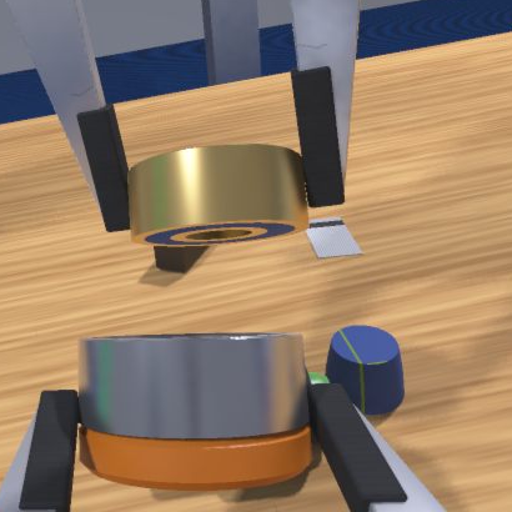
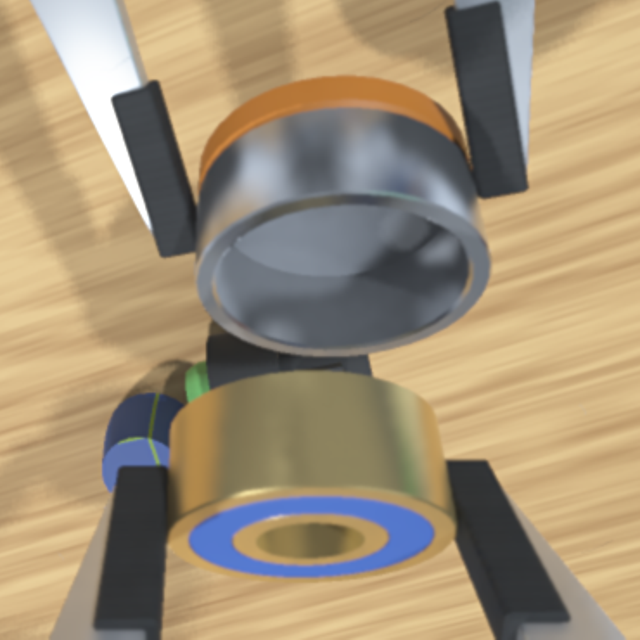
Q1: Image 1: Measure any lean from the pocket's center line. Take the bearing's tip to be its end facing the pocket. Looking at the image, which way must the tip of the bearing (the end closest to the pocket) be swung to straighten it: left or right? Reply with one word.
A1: left

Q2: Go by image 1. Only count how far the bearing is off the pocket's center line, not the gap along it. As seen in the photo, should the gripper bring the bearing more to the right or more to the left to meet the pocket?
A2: It should bring it more to the left.

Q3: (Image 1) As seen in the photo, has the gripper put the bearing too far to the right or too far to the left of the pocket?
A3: It has put it too far to the right.

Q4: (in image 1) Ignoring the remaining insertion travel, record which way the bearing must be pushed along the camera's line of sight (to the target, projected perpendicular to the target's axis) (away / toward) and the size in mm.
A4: Toward, 6.5 mm

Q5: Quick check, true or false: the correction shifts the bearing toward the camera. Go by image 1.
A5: True

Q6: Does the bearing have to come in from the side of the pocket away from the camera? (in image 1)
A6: Yes
